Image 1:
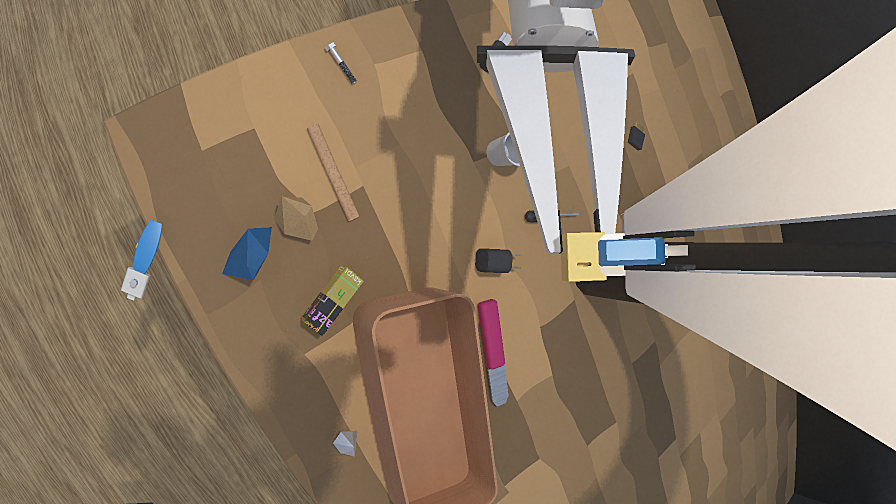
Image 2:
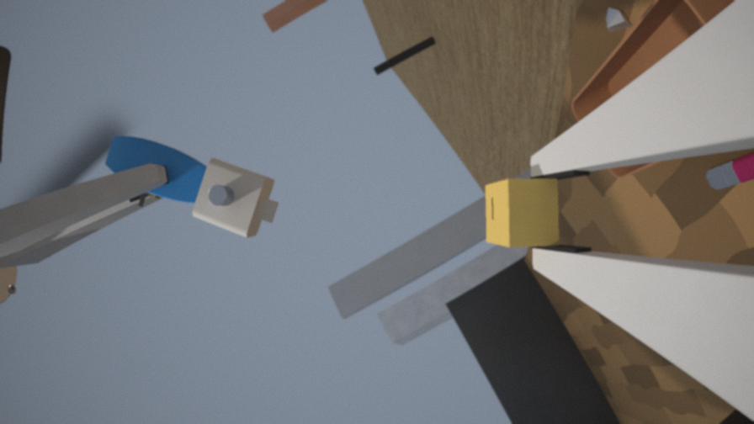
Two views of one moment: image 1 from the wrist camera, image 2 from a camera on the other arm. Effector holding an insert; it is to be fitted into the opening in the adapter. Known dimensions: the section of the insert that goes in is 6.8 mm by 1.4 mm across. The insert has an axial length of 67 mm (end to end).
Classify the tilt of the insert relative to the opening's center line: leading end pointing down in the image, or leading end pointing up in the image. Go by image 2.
Down

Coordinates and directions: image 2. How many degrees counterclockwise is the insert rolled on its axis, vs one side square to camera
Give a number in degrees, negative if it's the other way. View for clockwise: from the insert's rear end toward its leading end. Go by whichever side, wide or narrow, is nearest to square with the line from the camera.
-4

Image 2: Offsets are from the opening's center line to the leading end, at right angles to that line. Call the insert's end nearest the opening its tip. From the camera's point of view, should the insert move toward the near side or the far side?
Toward the far side.
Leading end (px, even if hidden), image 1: (632, 255)
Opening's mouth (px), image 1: (584, 264)
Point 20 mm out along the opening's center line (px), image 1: (595, 264)
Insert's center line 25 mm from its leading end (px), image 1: (632, 254)
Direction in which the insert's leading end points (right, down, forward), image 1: [0.38, 0.02, 0.92]
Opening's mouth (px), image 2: (492, 208)
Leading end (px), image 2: (274, 212)
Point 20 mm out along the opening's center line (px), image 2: (431, 209)
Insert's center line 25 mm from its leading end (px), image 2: (205, 187)
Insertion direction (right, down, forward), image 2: [1.00, -0.02, 0.00]
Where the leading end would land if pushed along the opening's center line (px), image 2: (495, 208)
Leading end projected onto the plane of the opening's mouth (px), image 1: (584, 257)

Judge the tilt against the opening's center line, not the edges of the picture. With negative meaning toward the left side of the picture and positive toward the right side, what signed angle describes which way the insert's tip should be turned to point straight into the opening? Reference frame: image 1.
-20°

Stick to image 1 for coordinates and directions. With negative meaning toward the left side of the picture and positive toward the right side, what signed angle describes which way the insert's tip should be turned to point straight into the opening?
-20°
